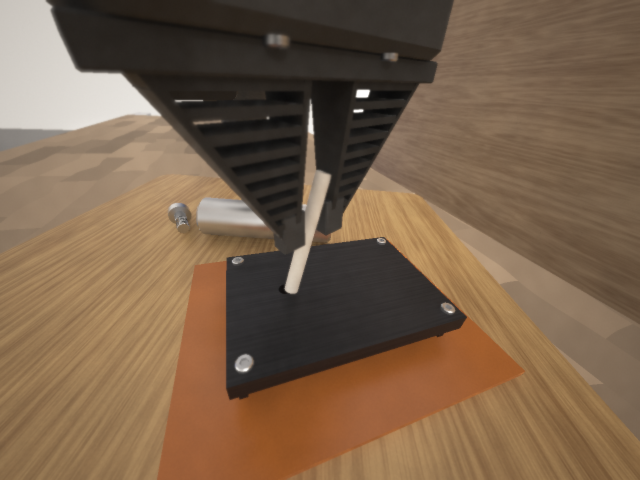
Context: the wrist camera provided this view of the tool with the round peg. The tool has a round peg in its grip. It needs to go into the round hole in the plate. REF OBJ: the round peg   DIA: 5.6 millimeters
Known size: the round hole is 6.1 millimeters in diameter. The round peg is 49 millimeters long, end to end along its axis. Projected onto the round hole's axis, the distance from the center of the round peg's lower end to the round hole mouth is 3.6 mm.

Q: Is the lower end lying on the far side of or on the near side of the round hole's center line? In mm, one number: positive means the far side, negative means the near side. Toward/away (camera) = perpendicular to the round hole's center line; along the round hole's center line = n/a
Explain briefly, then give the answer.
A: Lower end at (291,289), round hole at (285,289)
Gap along the axis ≈ 3.6 mm
Pushed straight in, it lands at (291,295)
Its miss has a component of 6.6 px to the near side
Scale that way ≈ 1.69 px/mm
Offset = 6.6 / 1.69 = 3.9 mm
Answer: -3.9

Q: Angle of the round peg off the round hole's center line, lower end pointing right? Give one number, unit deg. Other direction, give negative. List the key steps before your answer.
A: Lower end at (291,289)
30 mm back along its center line: (309,224)
If it were straight, that would be at (291,227)
The difference has a component of 18.5 px right
At about 2.78 px/mm, that's 18.5 / 2.78 = 6.7 mm
Its back end leans asin(6.7 / 30) = 13° that way, so its lower end points left
Answer: -13

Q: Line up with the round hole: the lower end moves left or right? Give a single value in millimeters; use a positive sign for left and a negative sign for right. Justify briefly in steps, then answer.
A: Lower end at (291,289), round hole at (285,289)
Gap along the axis ≈ 3.6 mm
Pushed straight in, it lands at (291,295)
Its miss has a component of 5.6 px right
Scale that way ≈ 2.32 px/mm
Offset = 5.6 / 2.32 = 2.4 mm
Answer: 2.4

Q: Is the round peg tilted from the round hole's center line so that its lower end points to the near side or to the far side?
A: near side
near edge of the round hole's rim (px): (285,294)
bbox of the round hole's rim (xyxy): [278, 284, 292, 294]
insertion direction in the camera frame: [-0.07, 0.84, 0.54]
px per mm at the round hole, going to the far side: 1.6
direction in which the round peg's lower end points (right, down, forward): [-0.27, 0.89, 0.38]
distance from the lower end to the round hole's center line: 4.6 mm
